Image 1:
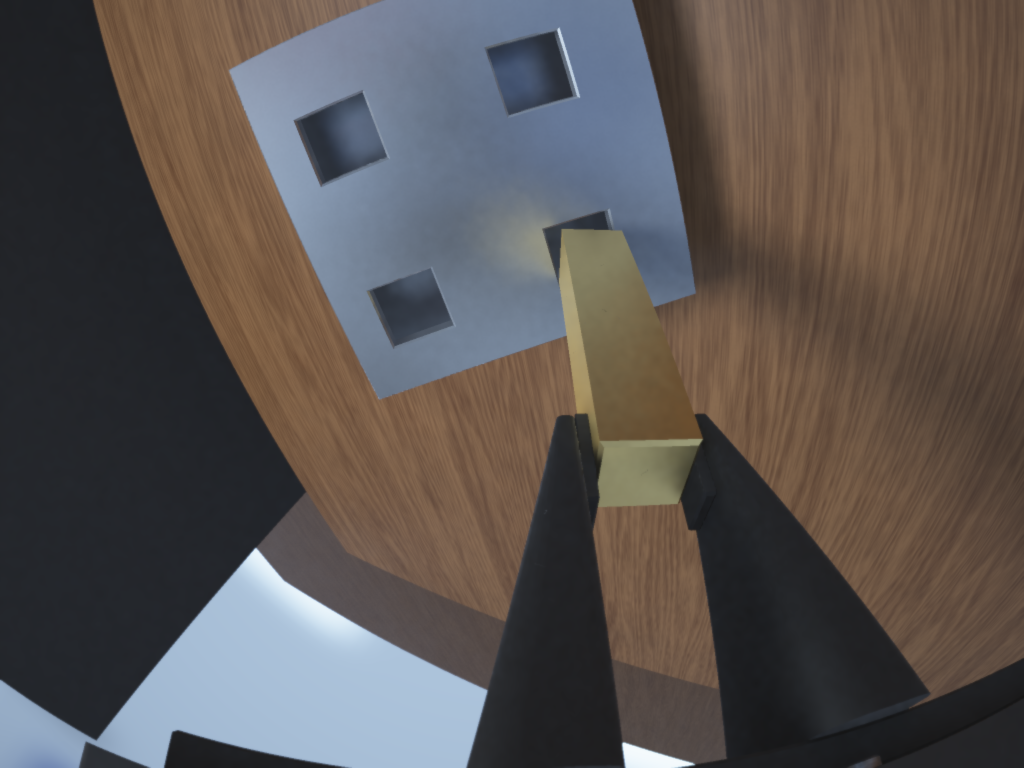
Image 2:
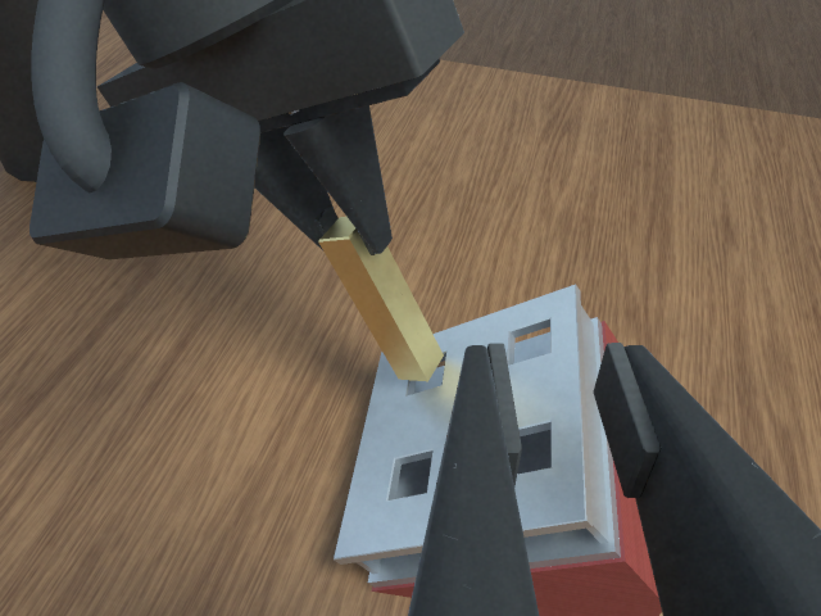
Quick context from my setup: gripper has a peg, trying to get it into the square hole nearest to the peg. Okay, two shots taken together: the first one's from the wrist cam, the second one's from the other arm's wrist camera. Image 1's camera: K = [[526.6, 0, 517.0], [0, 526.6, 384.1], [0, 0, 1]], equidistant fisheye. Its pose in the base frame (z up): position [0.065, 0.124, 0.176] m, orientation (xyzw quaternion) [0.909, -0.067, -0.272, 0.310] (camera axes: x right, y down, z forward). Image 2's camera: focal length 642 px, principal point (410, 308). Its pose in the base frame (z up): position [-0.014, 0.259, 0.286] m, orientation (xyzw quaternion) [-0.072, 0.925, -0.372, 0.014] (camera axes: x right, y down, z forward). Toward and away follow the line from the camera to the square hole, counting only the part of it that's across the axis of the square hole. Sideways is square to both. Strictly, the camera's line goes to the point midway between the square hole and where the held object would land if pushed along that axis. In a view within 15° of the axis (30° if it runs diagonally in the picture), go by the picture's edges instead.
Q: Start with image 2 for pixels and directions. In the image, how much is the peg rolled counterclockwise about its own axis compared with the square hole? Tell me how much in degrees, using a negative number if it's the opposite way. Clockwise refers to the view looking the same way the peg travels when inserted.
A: -16

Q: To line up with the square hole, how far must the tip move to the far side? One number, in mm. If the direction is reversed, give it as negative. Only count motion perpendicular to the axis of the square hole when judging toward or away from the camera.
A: -1

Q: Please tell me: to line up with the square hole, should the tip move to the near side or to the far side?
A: near side

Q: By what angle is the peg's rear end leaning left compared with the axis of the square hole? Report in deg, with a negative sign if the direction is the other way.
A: -12

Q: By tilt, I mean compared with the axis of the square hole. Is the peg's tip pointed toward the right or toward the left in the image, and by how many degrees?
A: Toward the left, 12°
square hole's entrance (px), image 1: (584, 250)
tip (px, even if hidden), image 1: (589, 255)
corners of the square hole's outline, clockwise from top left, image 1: (544, 229), (608, 210), (622, 270), (562, 289)
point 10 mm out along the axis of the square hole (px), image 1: (593, 260)
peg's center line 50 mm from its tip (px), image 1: (617, 361)
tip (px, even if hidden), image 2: (421, 368)
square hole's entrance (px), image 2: (426, 373)
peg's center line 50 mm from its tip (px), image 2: (377, 287)
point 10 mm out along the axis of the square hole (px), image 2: (414, 361)
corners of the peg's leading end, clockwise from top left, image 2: (415, 356), (442, 357), (428, 381), (401, 379)
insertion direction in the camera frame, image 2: [0.56, 0.63, 0.53]
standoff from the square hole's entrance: 3 mm
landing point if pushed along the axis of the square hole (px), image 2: (425, 372)
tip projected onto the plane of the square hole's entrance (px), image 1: (586, 252)

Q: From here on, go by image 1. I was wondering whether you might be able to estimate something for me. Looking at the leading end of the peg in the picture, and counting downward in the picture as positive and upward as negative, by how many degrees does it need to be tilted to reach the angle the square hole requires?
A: +9°

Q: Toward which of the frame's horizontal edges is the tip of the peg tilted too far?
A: Toward the top edge
